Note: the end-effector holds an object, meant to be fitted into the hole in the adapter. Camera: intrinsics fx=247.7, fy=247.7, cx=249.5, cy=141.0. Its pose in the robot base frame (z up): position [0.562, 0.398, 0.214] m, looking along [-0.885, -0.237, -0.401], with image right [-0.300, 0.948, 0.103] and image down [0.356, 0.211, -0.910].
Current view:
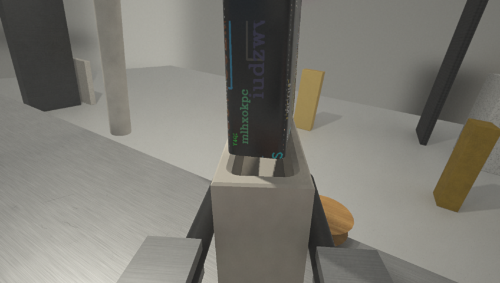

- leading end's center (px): x=268, y=126
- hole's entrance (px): x=263, y=136
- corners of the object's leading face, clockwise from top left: x=258, y=106, x=294, y=108, x=285, y=160, x=226, y=154
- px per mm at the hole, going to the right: 2.0
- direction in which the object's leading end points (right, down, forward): [0.00, 0.92, 0.40]
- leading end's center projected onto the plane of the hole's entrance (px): x=267, y=134

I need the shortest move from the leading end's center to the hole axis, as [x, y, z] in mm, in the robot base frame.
[2.7, -1.5, -0.2]

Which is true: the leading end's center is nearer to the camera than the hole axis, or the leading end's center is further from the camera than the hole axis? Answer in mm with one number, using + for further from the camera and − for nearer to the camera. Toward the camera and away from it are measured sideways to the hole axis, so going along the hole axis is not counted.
2.2

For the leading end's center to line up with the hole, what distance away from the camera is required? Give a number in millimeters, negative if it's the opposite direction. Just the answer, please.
-2.2

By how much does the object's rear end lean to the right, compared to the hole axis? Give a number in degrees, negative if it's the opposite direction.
0

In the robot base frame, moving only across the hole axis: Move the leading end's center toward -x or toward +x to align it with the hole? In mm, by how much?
2.7 mm +x

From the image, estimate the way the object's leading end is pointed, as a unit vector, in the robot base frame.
[-0.03, 0.10, -0.99]

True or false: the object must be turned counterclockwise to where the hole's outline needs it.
True
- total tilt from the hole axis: 1 deg
